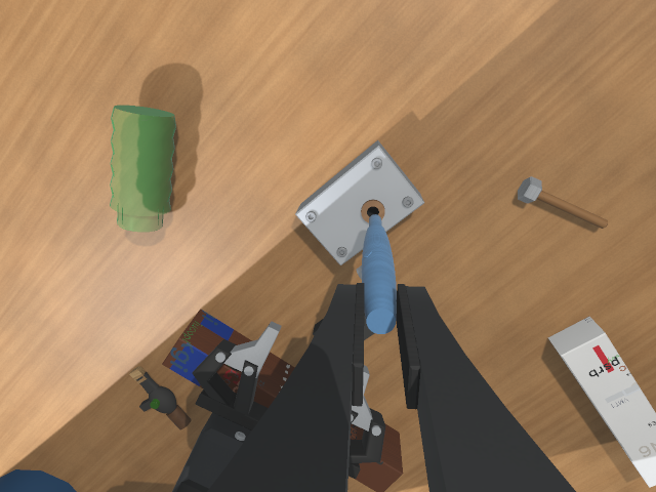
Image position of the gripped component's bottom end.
(375, 220)
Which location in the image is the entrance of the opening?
(372, 212)
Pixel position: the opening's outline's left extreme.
(366, 212)
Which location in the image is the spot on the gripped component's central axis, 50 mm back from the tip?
(377, 266)
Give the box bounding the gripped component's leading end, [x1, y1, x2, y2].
[368, 214, 381, 226]
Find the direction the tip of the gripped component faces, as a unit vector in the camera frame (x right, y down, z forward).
[0.08, -0.35, 0.93]
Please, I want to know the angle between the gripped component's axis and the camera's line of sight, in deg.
17.0°
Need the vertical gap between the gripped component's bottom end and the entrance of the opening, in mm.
17.7 mm
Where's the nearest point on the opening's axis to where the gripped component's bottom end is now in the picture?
(373, 223)
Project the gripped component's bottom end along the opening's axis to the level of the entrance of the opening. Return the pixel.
(374, 209)
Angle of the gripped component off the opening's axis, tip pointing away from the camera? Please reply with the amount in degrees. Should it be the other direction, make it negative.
0.0
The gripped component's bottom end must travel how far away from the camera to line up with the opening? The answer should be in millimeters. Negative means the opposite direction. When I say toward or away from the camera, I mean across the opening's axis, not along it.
1.5
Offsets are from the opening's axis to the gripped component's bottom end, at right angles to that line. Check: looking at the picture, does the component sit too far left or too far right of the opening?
Too far right
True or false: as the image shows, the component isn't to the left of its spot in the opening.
True
